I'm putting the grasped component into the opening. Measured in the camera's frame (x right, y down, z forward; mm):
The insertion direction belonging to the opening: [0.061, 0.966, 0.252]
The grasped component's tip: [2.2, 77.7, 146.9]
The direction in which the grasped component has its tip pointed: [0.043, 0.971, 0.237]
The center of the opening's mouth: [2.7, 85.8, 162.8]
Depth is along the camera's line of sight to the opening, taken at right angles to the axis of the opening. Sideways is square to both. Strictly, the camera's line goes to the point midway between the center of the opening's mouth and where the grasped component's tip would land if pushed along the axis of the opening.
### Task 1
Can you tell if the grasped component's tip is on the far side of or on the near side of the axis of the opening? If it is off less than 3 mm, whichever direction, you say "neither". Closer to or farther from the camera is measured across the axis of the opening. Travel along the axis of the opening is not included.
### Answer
near side

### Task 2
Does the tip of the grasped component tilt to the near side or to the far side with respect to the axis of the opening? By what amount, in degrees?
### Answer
near side, 0.9°

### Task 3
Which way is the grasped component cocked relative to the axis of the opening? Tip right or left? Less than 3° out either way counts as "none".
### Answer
none
